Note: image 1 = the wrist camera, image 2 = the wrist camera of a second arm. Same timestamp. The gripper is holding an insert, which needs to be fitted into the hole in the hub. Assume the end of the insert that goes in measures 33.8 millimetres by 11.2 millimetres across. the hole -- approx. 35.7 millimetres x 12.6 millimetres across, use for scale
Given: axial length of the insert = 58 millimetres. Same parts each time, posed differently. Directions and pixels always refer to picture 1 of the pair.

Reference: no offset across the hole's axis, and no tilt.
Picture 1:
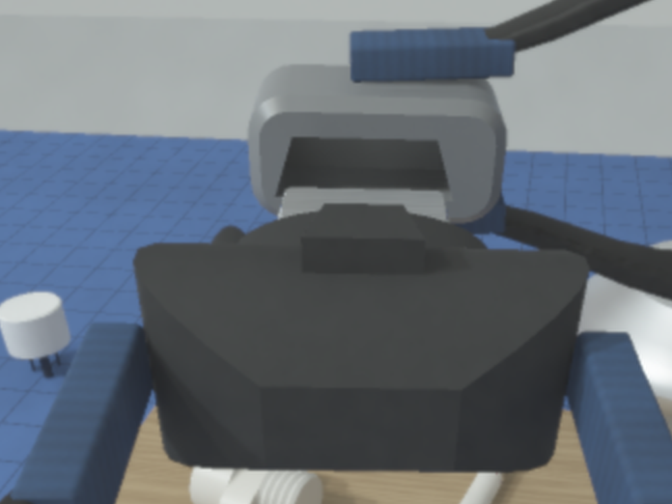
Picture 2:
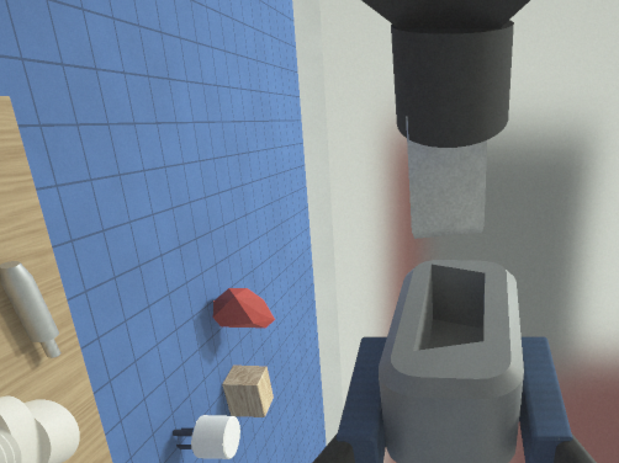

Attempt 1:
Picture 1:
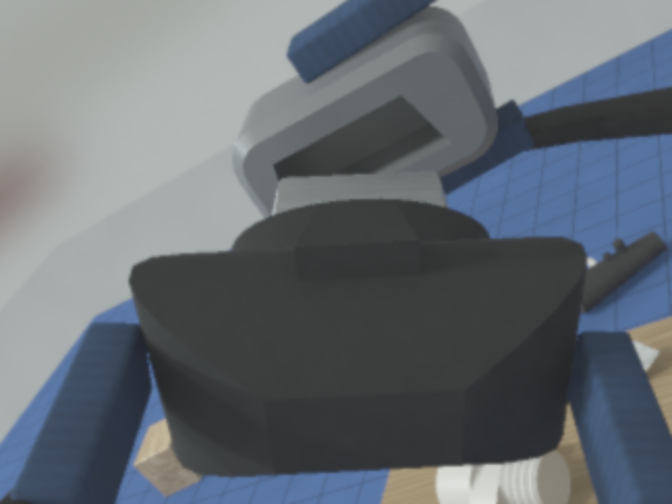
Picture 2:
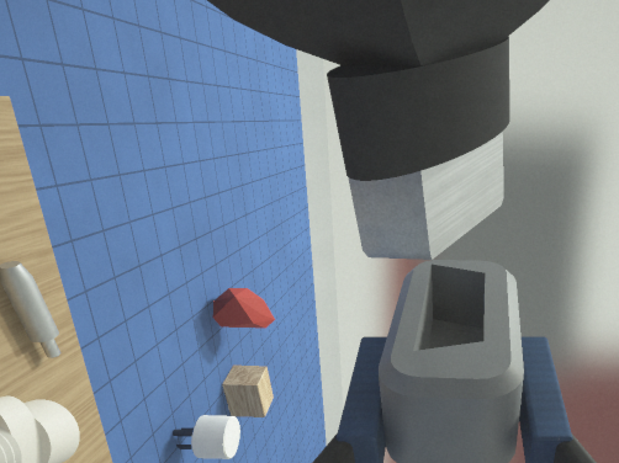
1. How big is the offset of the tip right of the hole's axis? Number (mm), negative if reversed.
2.1
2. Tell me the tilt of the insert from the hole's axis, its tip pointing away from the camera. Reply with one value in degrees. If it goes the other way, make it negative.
-3.0
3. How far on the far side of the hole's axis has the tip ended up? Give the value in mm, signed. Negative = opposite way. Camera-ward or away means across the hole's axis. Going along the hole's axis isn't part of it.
0.5
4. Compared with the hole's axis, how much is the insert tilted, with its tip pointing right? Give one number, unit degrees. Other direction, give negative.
-3.3
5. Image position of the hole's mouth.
(352, 158)

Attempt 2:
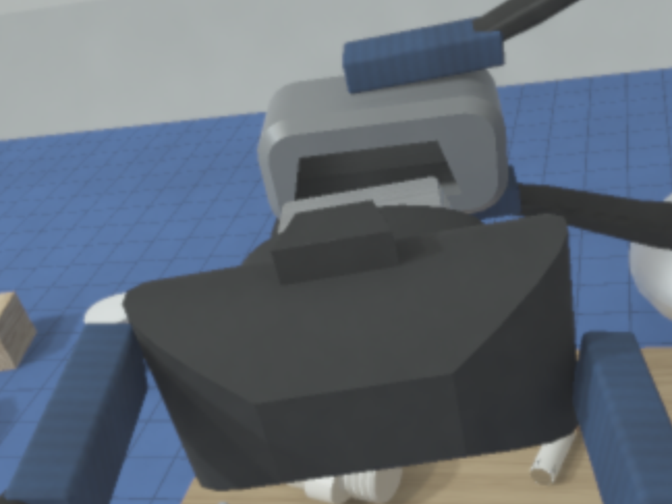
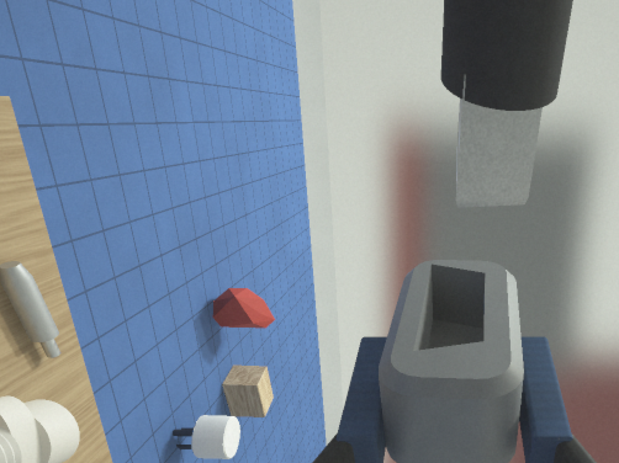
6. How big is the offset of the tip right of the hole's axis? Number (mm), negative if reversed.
-1.0
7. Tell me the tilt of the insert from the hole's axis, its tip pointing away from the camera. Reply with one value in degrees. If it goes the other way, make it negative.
4.0
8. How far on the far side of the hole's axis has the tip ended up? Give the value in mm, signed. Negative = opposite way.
-5.9
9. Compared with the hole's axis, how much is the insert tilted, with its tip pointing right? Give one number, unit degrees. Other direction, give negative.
-0.7
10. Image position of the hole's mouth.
(372, 177)

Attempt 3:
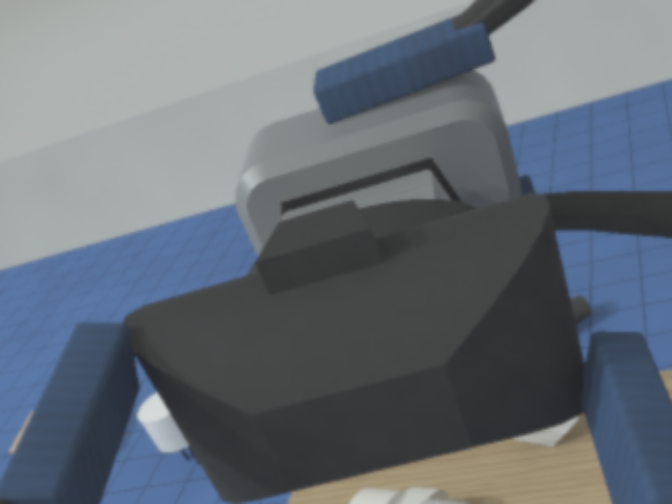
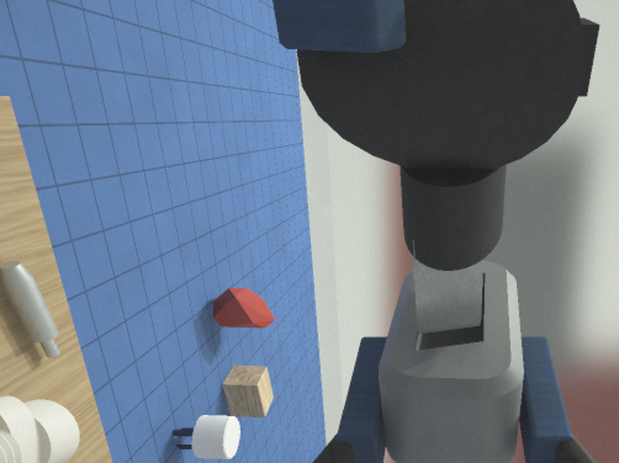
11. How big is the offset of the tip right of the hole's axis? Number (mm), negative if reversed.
0.0
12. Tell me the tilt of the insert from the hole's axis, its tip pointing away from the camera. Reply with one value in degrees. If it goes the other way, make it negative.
0.1
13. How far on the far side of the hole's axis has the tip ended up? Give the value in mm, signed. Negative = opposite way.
-0.1
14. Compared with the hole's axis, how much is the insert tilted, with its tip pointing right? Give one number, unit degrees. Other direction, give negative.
-0.1
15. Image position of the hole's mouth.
(366, 211)
